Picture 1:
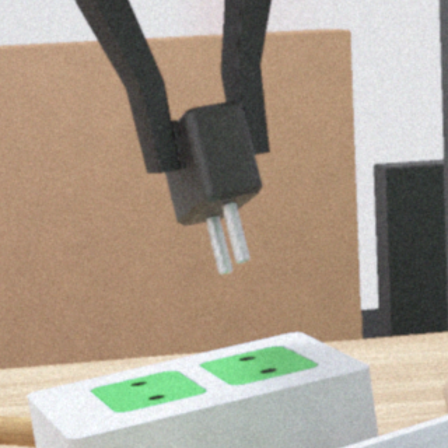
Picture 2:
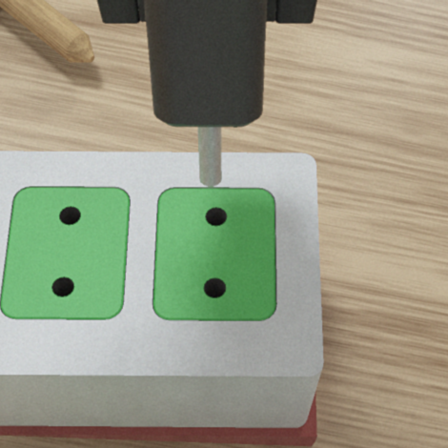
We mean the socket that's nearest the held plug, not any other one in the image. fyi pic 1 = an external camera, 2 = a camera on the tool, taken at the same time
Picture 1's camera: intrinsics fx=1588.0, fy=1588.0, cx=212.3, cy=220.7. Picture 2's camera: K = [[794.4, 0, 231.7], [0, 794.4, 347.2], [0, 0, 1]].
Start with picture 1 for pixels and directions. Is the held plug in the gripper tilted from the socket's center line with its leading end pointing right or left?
Right
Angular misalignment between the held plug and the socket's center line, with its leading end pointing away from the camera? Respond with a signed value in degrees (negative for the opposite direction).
-18
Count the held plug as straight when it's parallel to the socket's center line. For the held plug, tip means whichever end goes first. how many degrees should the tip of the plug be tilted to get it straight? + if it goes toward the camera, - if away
-18°
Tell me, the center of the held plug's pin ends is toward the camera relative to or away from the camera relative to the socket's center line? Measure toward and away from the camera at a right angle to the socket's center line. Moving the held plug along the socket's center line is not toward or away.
Away
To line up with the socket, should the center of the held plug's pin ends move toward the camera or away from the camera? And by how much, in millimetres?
Toward, 6.5 mm
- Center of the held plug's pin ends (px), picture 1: [234, 267]
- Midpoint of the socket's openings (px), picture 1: [257, 364]
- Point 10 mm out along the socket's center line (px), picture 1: [252, 332]
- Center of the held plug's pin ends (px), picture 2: [211, 152]
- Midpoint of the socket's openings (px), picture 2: [215, 251]
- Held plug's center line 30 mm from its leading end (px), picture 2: [208, 9]
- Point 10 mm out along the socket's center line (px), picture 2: [214, 230]
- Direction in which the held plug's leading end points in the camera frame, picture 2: [0.00, 0.65, 0.76]
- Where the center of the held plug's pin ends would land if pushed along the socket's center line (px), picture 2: [214, 225]
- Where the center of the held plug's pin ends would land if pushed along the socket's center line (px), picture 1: [248, 360]
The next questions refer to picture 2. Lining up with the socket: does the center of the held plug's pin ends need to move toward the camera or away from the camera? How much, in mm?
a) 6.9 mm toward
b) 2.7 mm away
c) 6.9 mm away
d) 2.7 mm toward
a
